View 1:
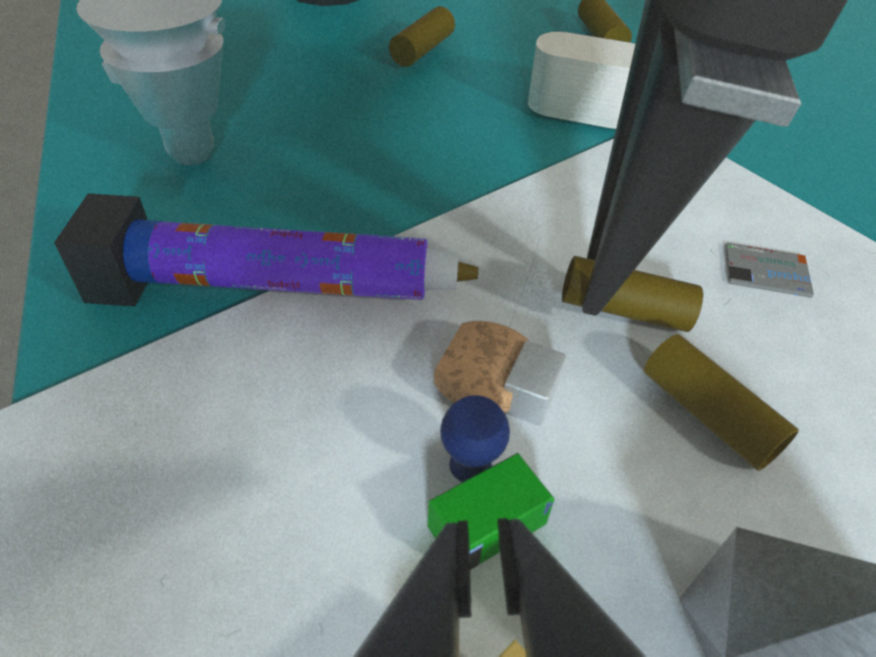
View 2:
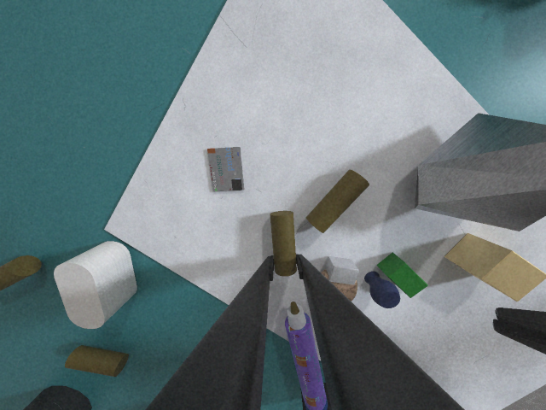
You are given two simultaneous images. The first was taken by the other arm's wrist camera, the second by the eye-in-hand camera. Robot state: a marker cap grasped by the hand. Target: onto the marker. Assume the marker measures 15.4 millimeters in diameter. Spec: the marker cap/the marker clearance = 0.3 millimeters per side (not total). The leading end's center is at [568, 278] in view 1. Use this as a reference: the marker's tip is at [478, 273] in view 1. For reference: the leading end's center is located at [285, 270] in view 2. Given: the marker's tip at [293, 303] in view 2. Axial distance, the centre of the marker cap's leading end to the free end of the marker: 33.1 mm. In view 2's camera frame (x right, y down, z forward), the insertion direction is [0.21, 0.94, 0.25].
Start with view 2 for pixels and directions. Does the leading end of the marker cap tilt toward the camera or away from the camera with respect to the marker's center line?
Toward
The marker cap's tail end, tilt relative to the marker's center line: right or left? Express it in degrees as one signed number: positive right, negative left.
+8
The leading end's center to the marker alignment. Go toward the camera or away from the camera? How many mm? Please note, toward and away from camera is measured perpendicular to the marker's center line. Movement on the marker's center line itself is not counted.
0 mm
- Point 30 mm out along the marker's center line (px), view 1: [559, 278]
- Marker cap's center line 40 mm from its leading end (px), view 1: [674, 304]
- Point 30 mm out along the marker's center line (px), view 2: [286, 273]
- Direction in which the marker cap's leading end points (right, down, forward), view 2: [0.08, 0.98, 0.16]
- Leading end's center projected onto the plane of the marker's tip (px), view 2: [293, 303]
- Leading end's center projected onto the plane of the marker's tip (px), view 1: [478, 273]
